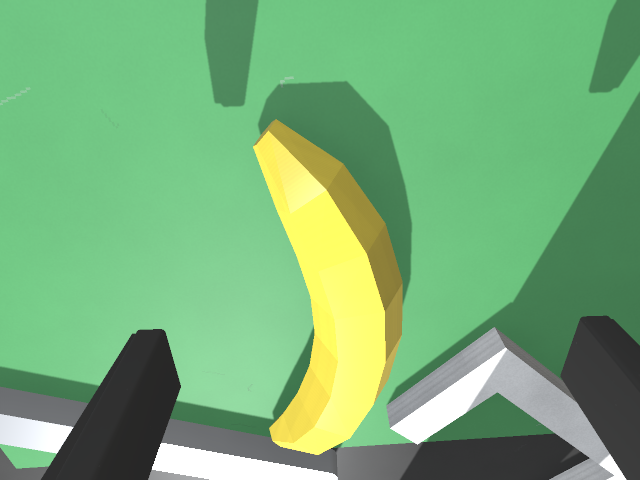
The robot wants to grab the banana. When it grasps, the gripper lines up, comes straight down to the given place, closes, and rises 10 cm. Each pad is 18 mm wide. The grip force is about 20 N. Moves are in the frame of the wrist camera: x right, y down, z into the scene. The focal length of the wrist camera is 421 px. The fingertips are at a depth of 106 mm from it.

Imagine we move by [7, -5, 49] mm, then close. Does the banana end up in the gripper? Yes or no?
Yes
